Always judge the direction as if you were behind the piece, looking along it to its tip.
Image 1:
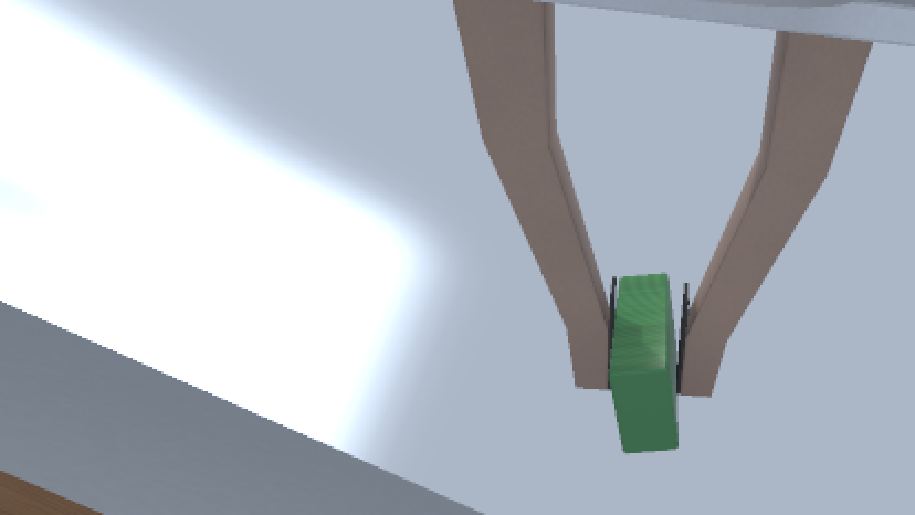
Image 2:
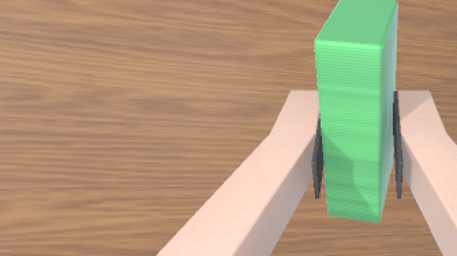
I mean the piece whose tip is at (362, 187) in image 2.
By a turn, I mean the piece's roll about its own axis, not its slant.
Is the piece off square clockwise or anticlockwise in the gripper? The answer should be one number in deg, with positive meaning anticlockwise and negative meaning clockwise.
-10

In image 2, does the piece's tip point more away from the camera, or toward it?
away

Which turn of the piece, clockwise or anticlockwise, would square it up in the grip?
anticlockwise
